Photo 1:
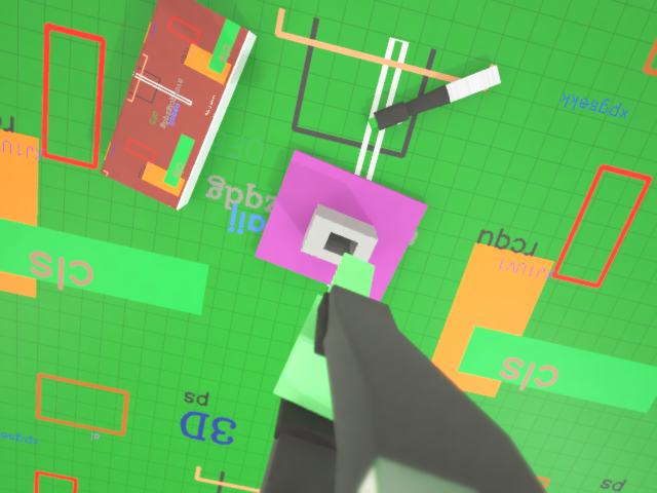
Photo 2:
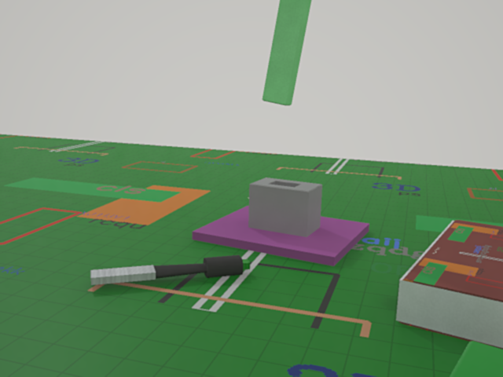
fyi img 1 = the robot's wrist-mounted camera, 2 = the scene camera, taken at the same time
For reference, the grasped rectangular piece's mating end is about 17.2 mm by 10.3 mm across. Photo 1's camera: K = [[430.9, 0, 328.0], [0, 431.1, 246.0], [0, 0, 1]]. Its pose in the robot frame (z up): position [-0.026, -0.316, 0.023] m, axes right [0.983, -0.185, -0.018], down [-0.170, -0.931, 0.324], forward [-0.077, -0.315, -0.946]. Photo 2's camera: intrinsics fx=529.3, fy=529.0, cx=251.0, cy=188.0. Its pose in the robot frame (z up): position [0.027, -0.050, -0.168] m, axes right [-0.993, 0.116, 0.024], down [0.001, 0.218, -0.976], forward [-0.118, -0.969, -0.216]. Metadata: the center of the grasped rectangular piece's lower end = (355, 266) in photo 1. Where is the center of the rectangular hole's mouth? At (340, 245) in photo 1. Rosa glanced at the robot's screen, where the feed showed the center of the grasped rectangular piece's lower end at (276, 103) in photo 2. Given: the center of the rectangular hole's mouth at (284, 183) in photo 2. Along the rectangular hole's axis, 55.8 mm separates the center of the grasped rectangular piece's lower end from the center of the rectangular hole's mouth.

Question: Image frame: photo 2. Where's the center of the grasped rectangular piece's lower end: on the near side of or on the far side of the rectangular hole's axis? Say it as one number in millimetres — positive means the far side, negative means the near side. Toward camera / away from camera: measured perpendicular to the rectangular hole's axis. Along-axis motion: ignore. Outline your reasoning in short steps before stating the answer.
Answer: Photo 2: tip at (276, 103), rectangular hole at (284, 183)
Photo 1: tip at (355, 266), rectangular hole at (340, 245)
Let g be the gap along the axis, d the offset away from photo 2's camera, and s the offset to the right in photo 2
s ≈ -7.5 mm
In photo 2 it looks 53.1 mm out along the axis: 0.98 g + 0.21 d = 53.1
In photo 1 it looks 11.3 mm out along the axis: 0.32 g + 0.95 d - 0.02 s = 11.3
Solving: g = 55.7 mm, d = -7.0 mm
Answer: -7.0

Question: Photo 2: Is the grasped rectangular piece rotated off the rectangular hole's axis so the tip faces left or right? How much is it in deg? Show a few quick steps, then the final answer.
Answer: Tip at (276, 103)
50 mm back along its center line: (291, 25)
If it were straight, that would be at (279, 24)
The difference has a component of 11.7 px right
At about 1.56 px/mm, that's 11.7 / 1.56 = 7.5 mm
Its back end leans asin(7.5 / 50) = 9° that way, so its tip points left
Answer: Left, 9°

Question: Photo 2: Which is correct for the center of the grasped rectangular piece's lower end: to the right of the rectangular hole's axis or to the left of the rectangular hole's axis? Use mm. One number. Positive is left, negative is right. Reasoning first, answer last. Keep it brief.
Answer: Tip at (276, 103), rectangular hole at (284, 183)
Gap along the axis ≈ 55.8 mm
Pushed straight in, it lands at (273, 185)
Its miss has a component of 10.8 px left
Scale that way ≈ 1.45 px/mm
Offset = 10.8 / 1.45 = 7.4 mm
Answer: 7.4
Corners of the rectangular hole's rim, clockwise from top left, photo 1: (330, 231), (358, 242), (350, 259), (323, 248)
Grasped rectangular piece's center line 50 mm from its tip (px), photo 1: (343, 309)
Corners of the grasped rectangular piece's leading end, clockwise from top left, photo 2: (263, 100), (268, 101), (289, 105), (284, 105)
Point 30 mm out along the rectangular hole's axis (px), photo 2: (286, 141)
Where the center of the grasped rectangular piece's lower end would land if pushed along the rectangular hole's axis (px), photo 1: (352, 235)

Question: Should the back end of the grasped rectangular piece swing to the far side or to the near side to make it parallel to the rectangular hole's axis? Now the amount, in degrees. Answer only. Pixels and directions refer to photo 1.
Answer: Far side, 1°

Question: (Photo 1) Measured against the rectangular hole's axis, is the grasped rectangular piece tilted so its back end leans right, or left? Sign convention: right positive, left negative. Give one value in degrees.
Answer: -9

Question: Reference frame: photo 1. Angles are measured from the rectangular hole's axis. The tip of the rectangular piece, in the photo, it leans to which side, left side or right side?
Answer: right
